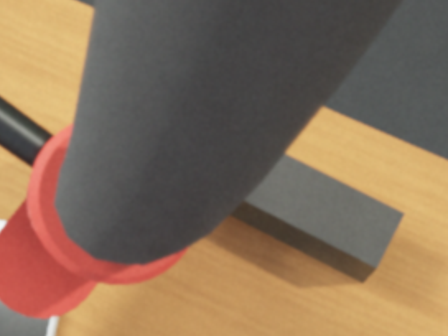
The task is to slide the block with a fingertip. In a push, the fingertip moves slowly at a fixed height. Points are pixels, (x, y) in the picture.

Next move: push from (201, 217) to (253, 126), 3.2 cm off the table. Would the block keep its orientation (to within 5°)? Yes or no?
No
